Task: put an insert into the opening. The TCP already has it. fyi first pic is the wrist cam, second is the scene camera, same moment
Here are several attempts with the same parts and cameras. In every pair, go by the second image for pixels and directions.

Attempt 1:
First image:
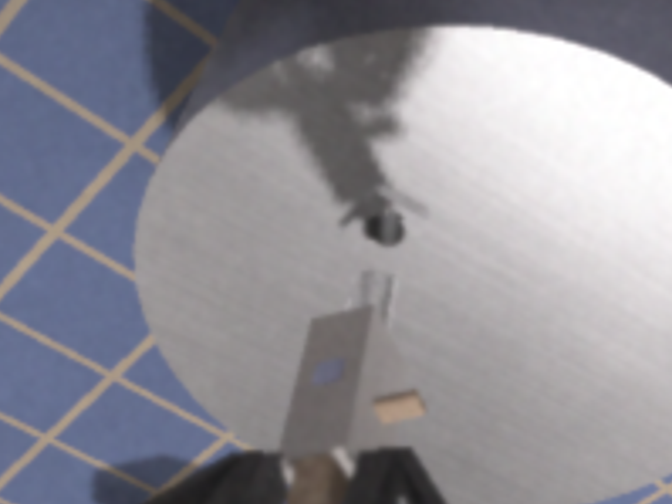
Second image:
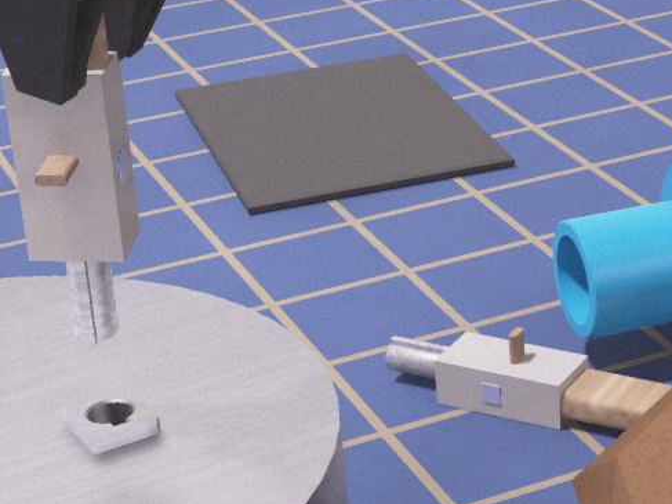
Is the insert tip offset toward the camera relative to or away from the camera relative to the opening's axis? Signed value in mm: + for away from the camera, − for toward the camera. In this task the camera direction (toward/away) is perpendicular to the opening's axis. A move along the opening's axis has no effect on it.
0.0

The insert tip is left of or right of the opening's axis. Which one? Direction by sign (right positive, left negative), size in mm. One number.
0.0
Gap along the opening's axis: 10.1 mm

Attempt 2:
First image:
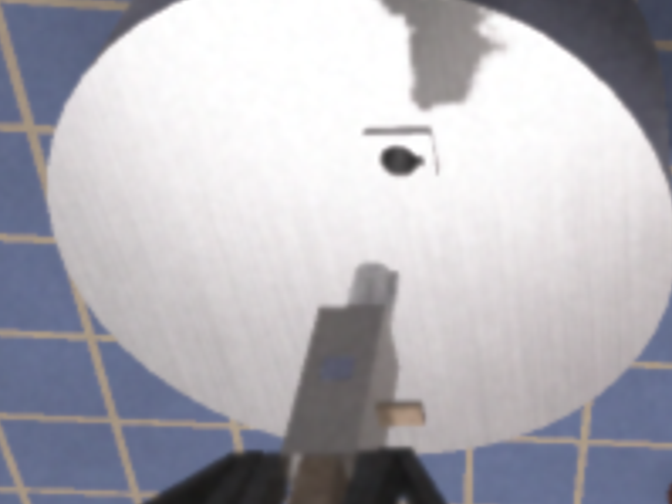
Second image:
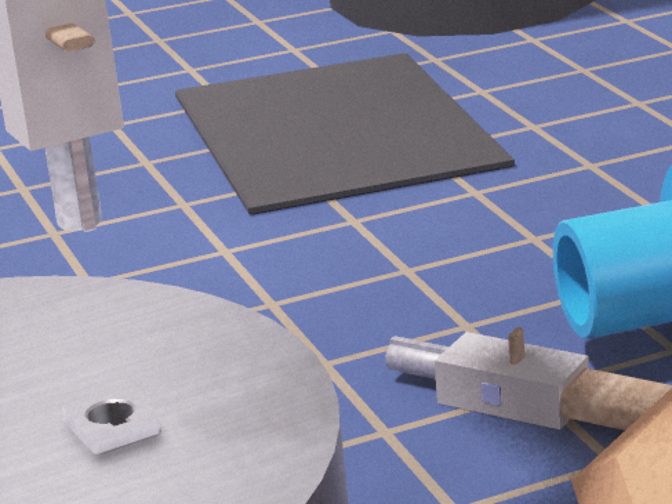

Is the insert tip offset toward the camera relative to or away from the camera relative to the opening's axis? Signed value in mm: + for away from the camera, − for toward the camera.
0.0

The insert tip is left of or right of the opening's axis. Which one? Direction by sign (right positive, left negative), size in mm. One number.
0.0
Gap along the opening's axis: 23.5 mm

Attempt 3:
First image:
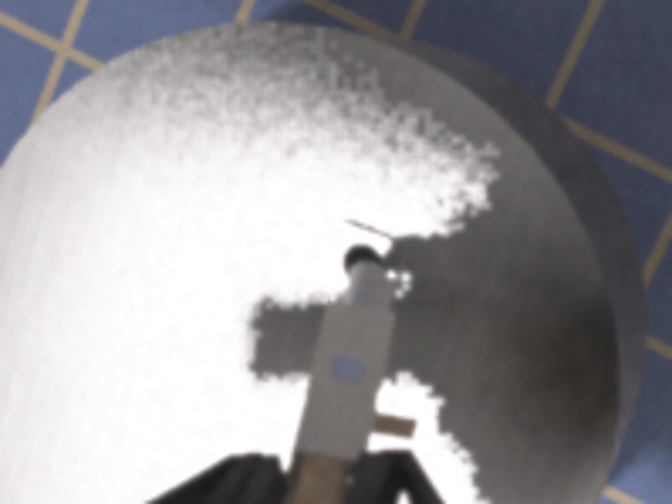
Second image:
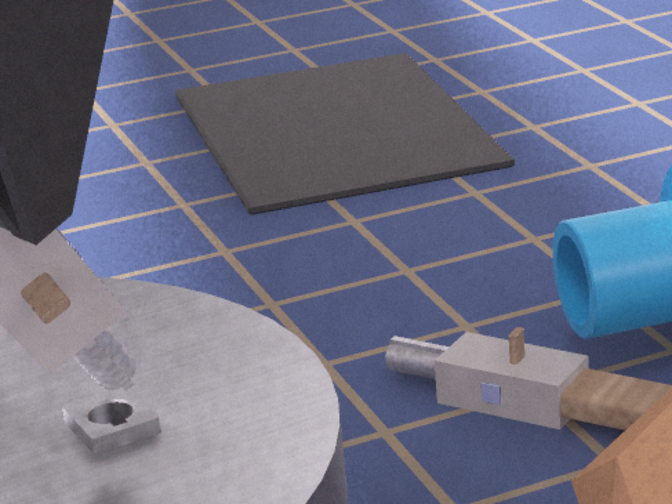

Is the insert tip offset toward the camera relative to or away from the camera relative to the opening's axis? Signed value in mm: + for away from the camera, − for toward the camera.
-2.7

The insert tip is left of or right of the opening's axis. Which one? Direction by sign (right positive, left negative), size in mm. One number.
+1.4
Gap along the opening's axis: 6.2 mm

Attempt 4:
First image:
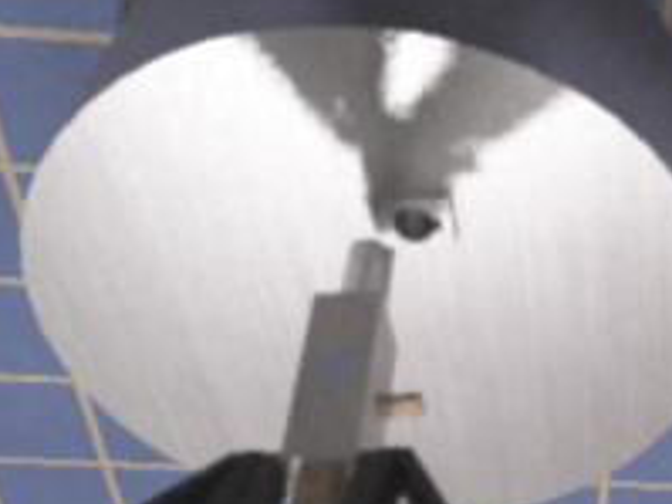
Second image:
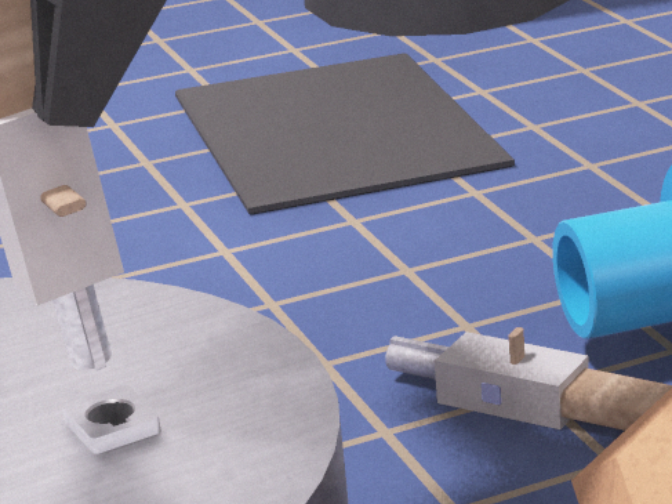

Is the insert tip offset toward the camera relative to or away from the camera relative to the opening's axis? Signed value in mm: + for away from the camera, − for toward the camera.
+4.5

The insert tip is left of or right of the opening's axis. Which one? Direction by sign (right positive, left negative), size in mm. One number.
-1.1
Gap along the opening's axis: 4.6 mm

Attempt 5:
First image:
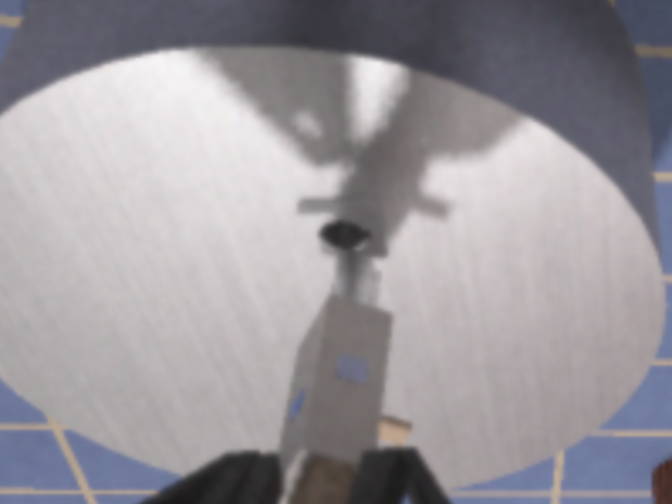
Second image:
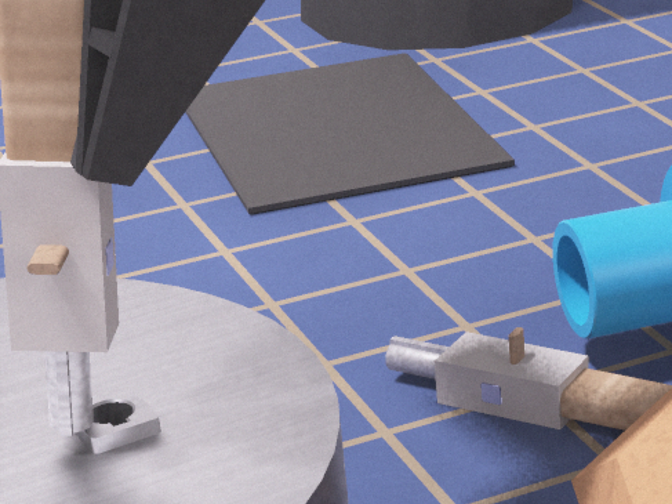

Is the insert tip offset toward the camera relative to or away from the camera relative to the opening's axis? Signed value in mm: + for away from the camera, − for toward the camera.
-2.0

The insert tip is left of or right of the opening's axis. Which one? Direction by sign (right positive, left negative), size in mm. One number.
-4.4
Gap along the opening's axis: 0.4 mm
